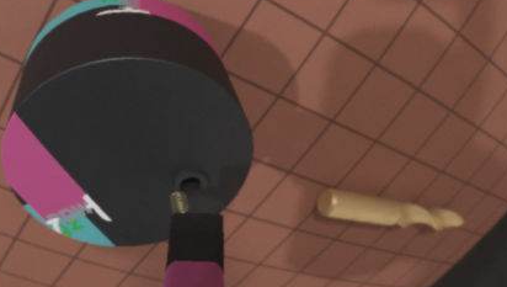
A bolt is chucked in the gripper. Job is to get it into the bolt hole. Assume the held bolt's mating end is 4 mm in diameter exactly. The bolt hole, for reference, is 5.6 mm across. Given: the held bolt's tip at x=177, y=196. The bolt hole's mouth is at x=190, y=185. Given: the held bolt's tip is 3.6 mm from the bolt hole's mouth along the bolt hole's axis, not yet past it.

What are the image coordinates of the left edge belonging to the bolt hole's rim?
x=179, y=187
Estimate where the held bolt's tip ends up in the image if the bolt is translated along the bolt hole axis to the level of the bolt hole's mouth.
x=175, y=186
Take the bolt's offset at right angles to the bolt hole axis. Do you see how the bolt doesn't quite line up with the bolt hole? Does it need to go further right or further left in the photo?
It needs to go further right.
